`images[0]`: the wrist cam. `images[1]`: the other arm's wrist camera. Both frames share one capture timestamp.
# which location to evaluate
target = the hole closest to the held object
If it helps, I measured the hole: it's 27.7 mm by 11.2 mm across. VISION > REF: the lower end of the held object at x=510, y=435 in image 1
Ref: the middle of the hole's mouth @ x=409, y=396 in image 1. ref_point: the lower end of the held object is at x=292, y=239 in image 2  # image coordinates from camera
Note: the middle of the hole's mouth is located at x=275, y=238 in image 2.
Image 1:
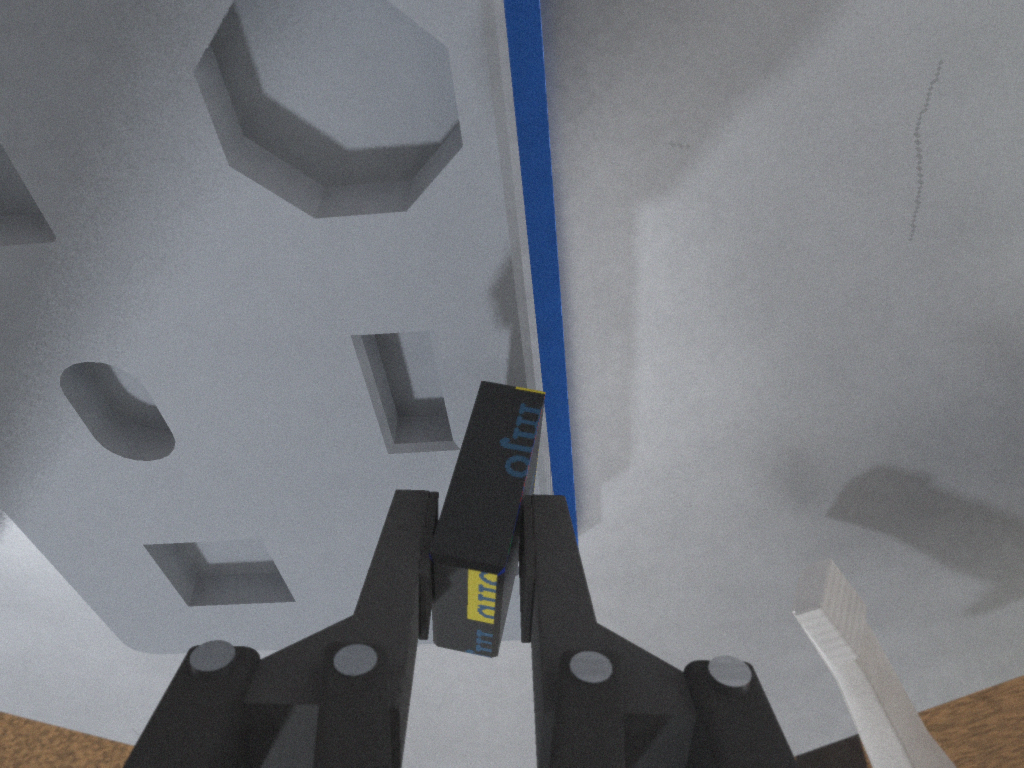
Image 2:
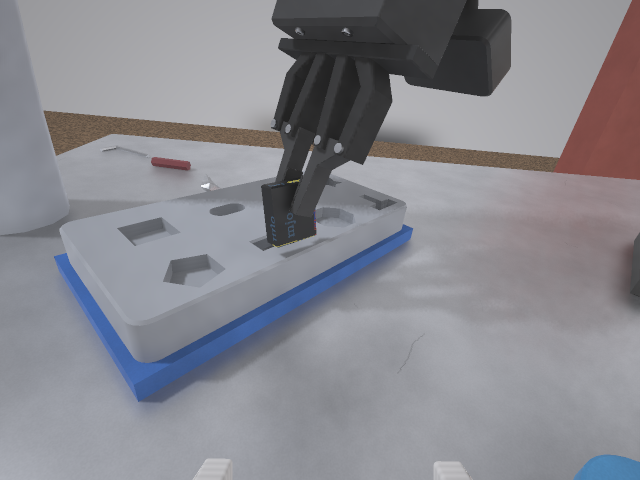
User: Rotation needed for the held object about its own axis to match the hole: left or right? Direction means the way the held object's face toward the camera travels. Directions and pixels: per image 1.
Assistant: Left
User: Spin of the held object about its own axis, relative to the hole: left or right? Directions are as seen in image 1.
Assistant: Right
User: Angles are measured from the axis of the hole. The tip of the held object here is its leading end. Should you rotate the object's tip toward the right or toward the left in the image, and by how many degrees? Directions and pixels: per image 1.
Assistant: Toward the left, 11°
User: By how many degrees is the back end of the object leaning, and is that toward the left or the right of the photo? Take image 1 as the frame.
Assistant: 11°, toward the left.
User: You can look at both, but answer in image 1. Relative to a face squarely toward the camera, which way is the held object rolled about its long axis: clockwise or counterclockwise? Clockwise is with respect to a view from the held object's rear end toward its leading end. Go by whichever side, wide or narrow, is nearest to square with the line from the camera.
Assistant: Counterclockwise
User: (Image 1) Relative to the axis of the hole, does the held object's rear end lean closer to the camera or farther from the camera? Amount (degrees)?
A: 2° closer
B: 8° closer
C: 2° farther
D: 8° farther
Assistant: C
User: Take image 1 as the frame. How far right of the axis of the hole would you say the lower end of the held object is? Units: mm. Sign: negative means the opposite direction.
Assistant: +18
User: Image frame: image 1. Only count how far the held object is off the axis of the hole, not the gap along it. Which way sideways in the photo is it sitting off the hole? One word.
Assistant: right
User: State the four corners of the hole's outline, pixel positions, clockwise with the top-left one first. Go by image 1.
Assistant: x=359, y=340, x=427, y=335, x=452, y=445, x=393, y=449
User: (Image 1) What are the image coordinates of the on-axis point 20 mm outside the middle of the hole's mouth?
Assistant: x=397, y=488
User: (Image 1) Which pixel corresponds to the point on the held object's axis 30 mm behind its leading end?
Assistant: x=469, y=593
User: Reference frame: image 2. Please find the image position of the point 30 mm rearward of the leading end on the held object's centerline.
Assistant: x=288, y=187
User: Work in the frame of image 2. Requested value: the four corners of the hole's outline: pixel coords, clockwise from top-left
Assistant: x=251, y=241, x=286, y=228, x=298, y=235, x=263, y=249
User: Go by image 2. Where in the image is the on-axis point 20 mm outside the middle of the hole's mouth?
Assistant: x=276, y=208
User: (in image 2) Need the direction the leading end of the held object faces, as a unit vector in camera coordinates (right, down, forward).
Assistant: [0.04, 0.93, 0.37]
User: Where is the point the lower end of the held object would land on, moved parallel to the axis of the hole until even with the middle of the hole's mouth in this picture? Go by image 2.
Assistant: x=291, y=251
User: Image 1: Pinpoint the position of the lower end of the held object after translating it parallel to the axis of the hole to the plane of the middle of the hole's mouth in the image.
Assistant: x=510, y=401
